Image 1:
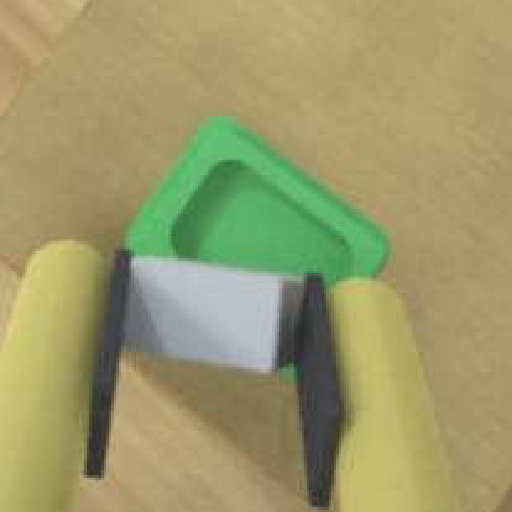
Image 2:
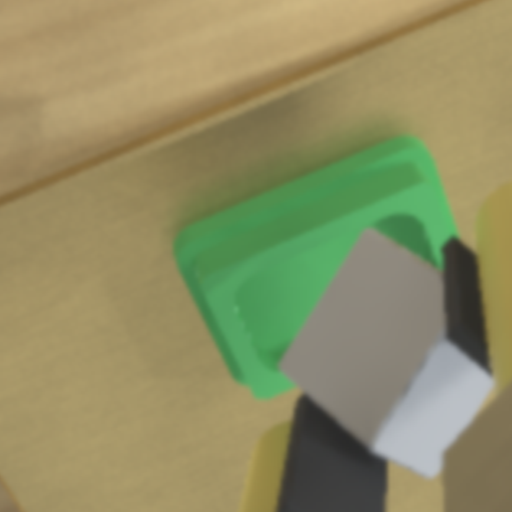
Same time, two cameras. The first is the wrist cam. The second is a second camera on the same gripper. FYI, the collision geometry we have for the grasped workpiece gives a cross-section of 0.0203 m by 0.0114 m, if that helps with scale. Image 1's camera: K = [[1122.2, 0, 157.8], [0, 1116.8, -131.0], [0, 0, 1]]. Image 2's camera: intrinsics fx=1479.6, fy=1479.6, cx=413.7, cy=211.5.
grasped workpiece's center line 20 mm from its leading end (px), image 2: [444, 383]
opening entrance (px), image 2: [341, 294]
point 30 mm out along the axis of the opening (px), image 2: [412, 443]
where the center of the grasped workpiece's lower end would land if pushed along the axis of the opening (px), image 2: [320, 247]
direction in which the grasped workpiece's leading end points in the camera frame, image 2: [-0.55, -0.34, 0.77]
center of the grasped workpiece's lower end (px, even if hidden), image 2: [351, 313]
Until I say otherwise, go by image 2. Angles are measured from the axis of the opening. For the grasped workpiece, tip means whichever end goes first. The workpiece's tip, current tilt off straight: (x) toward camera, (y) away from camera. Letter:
y
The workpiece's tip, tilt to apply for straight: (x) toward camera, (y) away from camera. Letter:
x
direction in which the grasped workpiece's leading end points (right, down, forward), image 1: [0.29, 0.33, 0.90]
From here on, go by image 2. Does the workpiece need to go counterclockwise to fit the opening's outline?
No
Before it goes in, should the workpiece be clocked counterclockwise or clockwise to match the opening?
clockwise
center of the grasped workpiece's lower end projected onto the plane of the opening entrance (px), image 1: [231, 295]
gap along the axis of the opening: 14 mm
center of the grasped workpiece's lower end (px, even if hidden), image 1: [237, 309]
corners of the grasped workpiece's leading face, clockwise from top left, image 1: [176, 261], [307, 281], [301, 360], [167, 338]
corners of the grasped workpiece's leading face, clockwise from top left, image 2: [365, 227], [422, 263], [337, 396], [277, 366]
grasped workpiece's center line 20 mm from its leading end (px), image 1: [202, 313]
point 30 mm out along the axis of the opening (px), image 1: [281, 270]
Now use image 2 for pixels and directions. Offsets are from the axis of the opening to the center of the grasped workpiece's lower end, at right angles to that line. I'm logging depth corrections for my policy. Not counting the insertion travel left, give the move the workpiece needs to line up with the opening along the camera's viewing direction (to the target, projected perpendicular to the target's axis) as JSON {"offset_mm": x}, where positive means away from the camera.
{"offset_mm": 9}
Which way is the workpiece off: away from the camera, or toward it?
toward
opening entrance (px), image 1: [261, 247]
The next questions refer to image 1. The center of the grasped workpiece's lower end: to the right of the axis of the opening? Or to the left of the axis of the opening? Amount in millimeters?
left, 5 mm
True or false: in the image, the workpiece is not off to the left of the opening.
False
